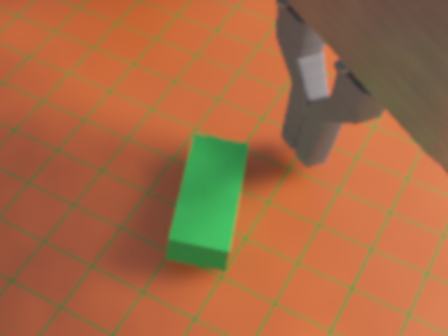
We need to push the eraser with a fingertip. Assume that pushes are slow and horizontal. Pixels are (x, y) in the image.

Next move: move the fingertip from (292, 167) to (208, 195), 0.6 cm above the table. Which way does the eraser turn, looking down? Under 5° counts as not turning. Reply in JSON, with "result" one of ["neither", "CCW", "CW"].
{"result": "CCW"}
